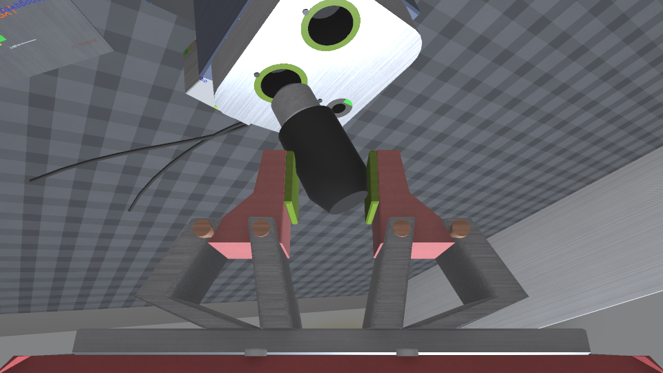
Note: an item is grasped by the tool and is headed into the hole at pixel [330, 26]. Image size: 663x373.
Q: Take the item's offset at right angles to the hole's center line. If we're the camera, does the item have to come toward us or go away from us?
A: toward us

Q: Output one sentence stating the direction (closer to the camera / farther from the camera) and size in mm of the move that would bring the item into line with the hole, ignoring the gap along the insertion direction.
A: Move it 12 mm closer to the camera.

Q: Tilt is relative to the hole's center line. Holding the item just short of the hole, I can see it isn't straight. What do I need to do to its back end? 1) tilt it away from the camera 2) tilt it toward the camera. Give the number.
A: 2

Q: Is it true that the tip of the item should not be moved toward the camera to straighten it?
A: Yes

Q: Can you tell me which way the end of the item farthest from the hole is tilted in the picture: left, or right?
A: Right

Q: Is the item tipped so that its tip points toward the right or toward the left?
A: Its tip points toward the left.

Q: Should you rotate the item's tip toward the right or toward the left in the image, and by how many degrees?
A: Toward the right, 13°

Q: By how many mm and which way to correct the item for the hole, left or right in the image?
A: 19 mm right

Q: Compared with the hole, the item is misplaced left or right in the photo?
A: Left

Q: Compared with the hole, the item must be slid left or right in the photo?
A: Right
